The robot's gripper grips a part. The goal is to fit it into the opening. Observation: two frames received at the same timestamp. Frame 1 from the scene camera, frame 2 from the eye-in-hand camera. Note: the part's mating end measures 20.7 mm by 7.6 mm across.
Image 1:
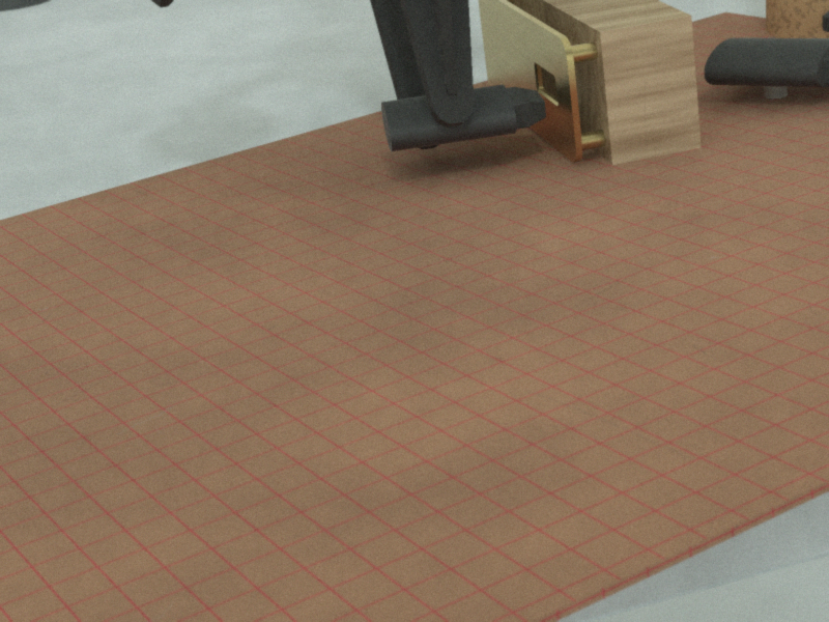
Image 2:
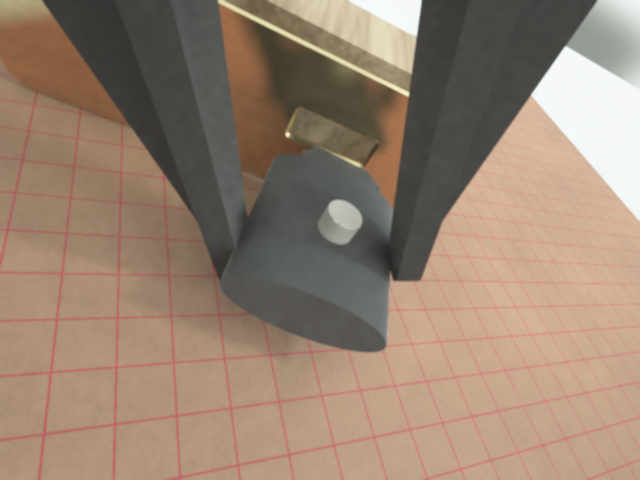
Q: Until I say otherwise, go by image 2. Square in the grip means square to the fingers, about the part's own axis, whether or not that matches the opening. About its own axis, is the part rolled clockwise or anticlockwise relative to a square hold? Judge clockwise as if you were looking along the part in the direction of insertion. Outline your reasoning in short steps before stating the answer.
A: Across its leading end, its midline runs from (314, 154) to (362, 178)
Square in the fingers, that would run from (312, 164) to (366, 169)
So it's rolled about 25° clockwise
Answer: clockwise
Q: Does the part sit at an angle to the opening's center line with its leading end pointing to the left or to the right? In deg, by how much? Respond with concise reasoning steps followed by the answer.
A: Leading end at (339, 166)
30 mm back along its center line: (320, 250)
If it were straight, that would be at (334, 257)
The difference has a component of 14.7 px to the left
At about 4.98 px/mm, that's 14.7 / 4.98 = 3.0 mm
Its tail end leans asin(3.0 / 30) = 6° that way, so its leading end points to the right
Answer: right, 6 deg
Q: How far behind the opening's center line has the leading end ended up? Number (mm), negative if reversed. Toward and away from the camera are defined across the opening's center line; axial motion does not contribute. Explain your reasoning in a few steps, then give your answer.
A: Image 2: leading end at (339, 166), opening at (332, 138)
Image 1: leading end at (541, 103), opening at (545, 83)
Let g be the gap along the axis, d the offset away from image 2's camera, and s the offset to the right in image 2
s ≈ 2.0 mm
In image 2 it looks 6.6 mm out along the axis: 0.55 g + 0.83 d - 0.01 s = 6.6
In image 1 it looks 2.2 mm out along the axis: 0.97 g - 0.04 d - 0.25 s = 2.2
Solving: g = 3.0 mm, d = 6.0 mm
Answer: 6.0
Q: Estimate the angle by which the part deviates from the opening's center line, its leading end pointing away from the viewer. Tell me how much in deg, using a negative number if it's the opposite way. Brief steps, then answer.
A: If it were straight, the part would be seen about 37° from end-on
It's seen about 34° from end-on
Its tail end leans 37 - 34 = 3° toward the viewer, so its leading end points away from the viewer
Answer: 3
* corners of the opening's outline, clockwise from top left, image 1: (534, 63), (554, 77), (557, 104), (537, 89)
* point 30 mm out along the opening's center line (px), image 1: (447, 101)
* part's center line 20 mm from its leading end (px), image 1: (474, 113)
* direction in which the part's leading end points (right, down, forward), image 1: [0.99, -0.15, 0.05]
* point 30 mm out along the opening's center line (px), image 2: (326, 225)
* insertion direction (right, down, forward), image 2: [0.06, -0.74, 0.67]
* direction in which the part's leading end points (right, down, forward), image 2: [0.16, -0.70, 0.70]
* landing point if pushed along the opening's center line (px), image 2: (339, 159)
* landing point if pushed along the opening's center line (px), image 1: (551, 101)
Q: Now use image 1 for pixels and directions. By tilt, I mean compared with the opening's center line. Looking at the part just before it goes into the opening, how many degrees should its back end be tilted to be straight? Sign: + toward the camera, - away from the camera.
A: +6°
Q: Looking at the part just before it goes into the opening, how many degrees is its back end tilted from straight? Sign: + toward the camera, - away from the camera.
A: -6°
